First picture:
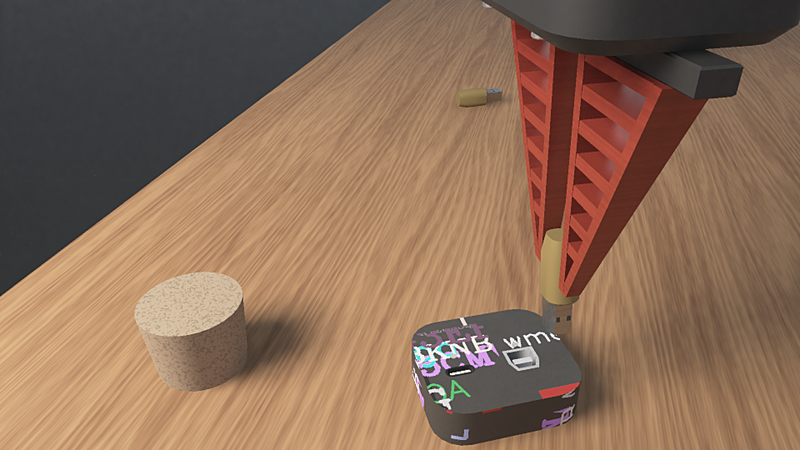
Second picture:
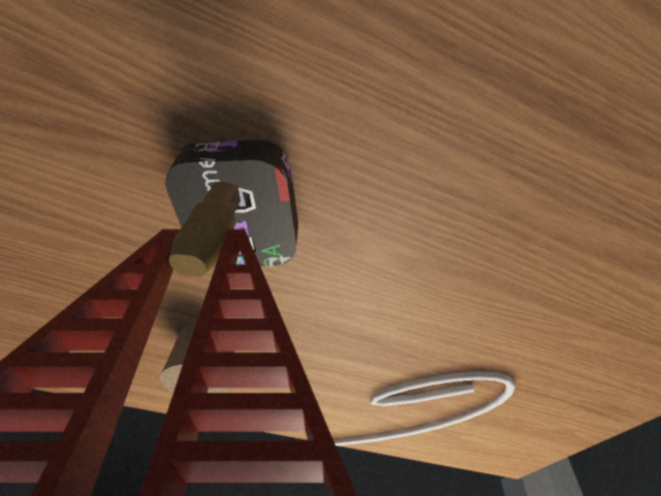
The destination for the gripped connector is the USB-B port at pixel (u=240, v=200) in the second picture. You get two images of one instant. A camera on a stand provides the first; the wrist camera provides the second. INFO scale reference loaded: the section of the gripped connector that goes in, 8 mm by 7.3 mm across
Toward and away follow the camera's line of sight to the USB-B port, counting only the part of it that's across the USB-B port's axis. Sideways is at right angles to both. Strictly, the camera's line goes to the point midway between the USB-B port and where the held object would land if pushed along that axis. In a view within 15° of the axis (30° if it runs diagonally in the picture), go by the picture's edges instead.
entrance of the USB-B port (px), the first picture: (522, 358)
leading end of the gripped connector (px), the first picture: (557, 328)
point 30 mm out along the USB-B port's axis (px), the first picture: (531, 284)
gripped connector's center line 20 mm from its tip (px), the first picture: (560, 273)
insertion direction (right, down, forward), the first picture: [0.02, 0.86, 0.52]
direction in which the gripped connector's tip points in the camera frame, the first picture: [0.07, 0.92, 0.39]
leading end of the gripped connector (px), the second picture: (228, 192)
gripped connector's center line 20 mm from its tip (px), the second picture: (205, 233)
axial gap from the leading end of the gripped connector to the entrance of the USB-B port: 10.7 mm
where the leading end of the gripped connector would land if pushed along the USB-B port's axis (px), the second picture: (234, 173)
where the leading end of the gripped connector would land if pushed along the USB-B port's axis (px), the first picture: (554, 353)
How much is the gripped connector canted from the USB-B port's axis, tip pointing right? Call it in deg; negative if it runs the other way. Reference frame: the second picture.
7
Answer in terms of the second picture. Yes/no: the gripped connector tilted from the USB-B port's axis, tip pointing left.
no
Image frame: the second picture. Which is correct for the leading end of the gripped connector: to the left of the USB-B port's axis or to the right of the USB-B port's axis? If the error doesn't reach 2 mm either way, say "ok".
left
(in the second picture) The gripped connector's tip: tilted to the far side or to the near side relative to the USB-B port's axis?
near side
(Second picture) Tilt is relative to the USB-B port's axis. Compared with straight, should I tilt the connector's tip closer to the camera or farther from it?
Farther from the camera.
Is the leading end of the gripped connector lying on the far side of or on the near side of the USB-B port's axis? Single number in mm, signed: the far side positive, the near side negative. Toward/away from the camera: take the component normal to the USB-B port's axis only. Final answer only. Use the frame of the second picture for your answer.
-10.1
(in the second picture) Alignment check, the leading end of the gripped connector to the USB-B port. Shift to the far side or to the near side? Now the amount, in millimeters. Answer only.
far side, 10.1 mm
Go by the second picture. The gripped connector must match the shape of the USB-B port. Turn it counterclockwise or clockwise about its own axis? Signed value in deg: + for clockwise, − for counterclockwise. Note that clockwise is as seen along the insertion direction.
-2
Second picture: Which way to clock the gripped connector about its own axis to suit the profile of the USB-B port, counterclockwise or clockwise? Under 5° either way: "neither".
neither
